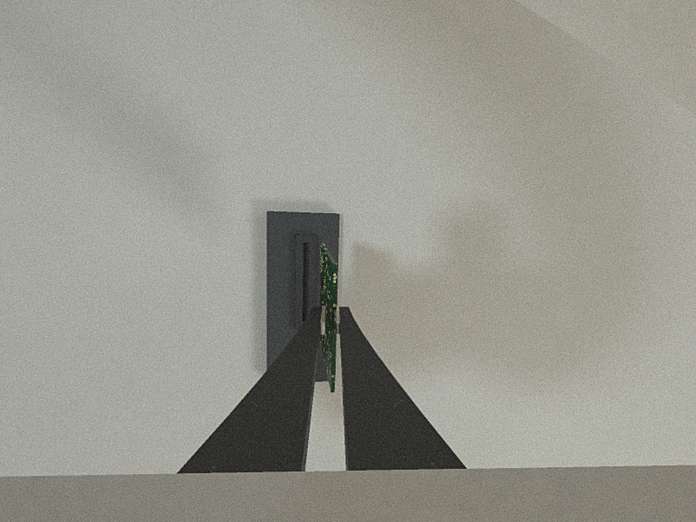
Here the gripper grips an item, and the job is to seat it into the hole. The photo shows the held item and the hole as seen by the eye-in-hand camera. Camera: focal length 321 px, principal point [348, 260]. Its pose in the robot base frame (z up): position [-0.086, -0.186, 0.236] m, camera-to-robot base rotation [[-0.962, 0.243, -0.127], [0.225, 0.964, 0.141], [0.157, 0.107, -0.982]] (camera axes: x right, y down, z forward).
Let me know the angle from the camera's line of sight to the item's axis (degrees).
17

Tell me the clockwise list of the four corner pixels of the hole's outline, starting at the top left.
[303, 242], [309, 242], [307, 321], [302, 321]

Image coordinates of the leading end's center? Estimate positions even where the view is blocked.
[321, 290]

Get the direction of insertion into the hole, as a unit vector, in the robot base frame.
[0.00, 0.00, -1.00]

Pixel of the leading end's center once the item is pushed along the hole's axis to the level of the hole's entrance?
[316, 277]

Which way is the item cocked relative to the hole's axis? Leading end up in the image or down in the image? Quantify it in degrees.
5° up

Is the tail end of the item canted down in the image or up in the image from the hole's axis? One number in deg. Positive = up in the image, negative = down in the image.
-5

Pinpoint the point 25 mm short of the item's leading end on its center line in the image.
[325, 305]

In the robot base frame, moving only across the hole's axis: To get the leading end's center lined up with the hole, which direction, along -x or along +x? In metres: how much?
0.0079 m +x

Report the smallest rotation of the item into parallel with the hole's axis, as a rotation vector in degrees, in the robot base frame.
[5, 0, 0]

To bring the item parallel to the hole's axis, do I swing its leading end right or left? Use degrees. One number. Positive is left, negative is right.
-1

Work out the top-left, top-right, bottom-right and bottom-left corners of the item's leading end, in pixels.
[320, 244], [323, 244], [322, 334], [319, 334]

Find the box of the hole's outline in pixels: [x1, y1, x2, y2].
[302, 242, 309, 321]

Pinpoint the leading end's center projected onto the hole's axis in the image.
[308, 297]

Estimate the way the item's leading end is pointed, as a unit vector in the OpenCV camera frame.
[-0.17, -0.20, 0.97]

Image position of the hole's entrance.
[305, 282]

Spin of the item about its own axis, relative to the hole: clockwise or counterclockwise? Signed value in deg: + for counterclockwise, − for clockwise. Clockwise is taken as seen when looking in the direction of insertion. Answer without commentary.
1

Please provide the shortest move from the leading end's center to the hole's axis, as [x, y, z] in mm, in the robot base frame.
[7.9, 1.7, 0.0]

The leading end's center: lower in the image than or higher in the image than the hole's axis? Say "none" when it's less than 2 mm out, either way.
Higher

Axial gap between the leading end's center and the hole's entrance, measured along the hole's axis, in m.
Unclear when looking along the axis: probably 0.0350 to 0.0590 m. A side view would settle it.
